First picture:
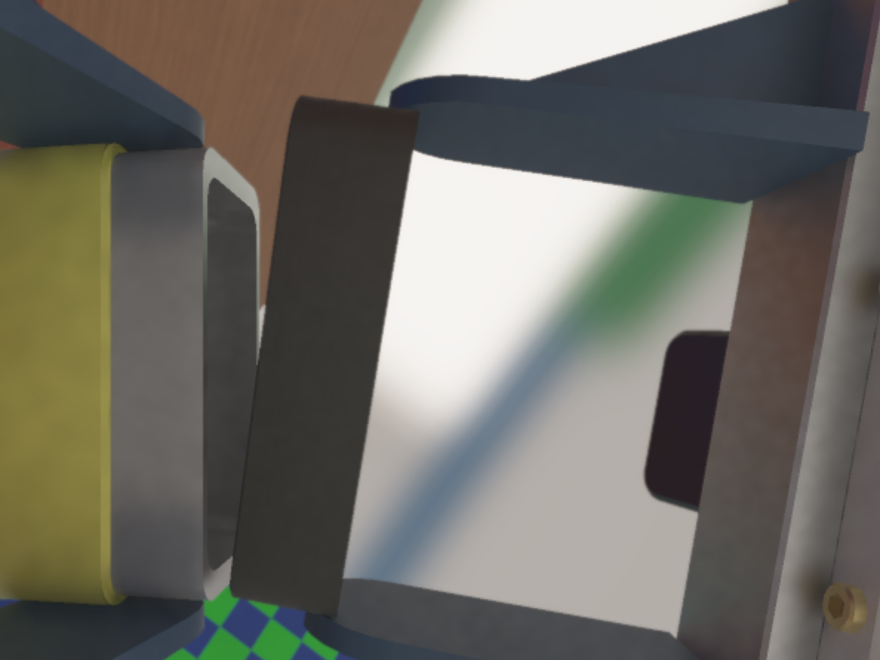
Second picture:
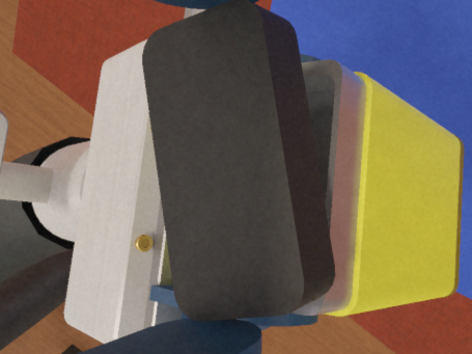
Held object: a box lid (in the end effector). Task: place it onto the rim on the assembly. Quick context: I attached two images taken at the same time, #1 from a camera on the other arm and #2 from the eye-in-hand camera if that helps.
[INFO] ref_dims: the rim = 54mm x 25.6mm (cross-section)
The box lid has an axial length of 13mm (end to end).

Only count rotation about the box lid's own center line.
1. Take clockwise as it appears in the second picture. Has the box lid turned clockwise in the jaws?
no
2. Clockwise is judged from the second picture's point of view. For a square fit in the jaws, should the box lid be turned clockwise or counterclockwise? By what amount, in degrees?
11° clockwise
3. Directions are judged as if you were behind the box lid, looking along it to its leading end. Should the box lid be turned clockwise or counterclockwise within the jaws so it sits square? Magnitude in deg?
11° clockwise
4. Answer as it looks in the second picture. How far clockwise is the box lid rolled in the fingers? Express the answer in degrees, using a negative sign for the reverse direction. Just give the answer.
-11
